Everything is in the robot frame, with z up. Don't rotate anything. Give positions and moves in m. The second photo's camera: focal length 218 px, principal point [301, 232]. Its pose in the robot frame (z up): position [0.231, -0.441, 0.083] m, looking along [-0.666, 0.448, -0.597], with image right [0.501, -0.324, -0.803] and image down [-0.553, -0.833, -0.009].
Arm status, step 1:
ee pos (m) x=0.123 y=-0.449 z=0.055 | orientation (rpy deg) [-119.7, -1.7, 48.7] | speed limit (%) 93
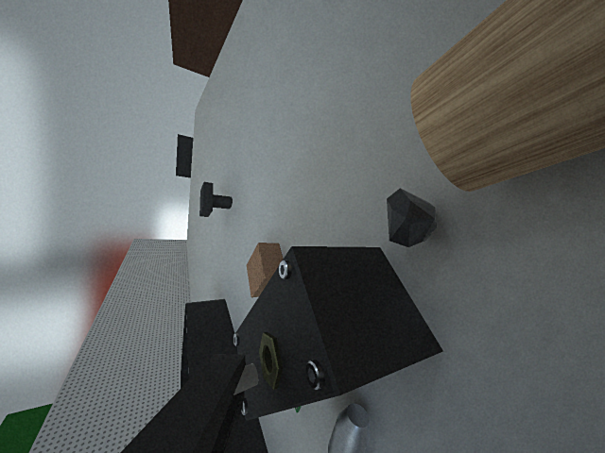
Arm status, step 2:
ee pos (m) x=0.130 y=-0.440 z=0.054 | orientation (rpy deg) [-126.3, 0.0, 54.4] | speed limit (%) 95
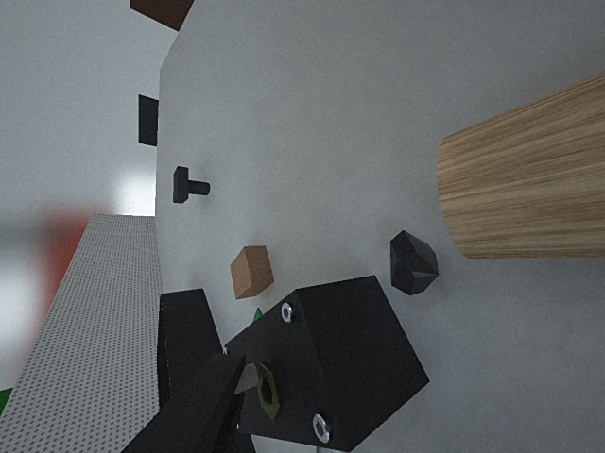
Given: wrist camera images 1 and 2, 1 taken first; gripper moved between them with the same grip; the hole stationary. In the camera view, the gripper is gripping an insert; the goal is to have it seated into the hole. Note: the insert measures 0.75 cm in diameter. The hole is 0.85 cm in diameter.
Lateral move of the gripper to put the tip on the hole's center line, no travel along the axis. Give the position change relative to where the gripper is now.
x=0.004 y=-0.006 z=0.000
